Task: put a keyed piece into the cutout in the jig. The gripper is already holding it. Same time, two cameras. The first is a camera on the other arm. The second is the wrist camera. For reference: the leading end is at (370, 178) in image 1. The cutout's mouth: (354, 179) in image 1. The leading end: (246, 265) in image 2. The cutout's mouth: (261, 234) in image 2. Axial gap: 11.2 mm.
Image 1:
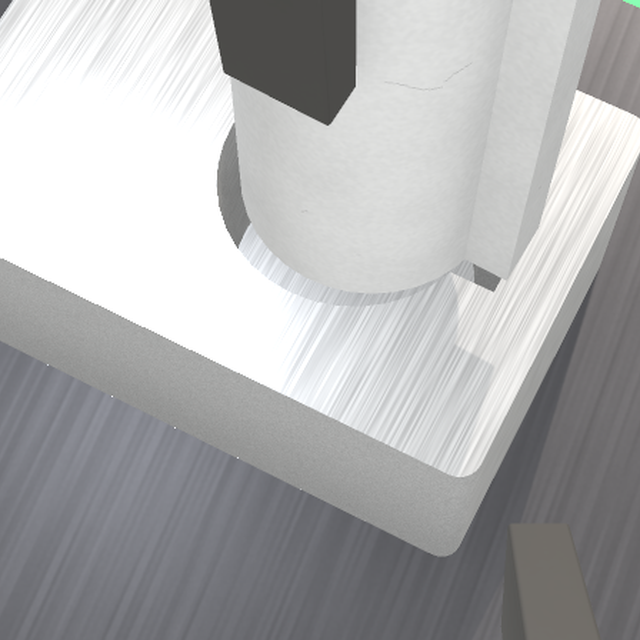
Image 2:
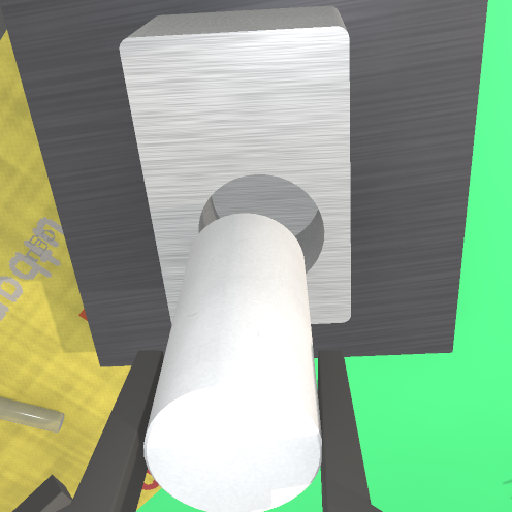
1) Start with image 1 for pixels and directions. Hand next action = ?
Twist the keyed piece 3° counterclockwise, as seen from its back end. Shift the keyed piece 2.2 mm left and 5.7 mm to the far side. Then push it straight in.
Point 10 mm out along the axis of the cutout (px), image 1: (354, 143)
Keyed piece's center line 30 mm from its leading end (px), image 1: (378, 43)
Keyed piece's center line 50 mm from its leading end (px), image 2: (239, 372)
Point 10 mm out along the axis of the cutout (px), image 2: (259, 249)
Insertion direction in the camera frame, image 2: [0.00, -0.53, 0.85]
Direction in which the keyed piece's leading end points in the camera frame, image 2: [-0.04, -0.53, 0.85]
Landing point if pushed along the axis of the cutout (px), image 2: (249, 248)
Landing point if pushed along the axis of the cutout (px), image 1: (369, 216)
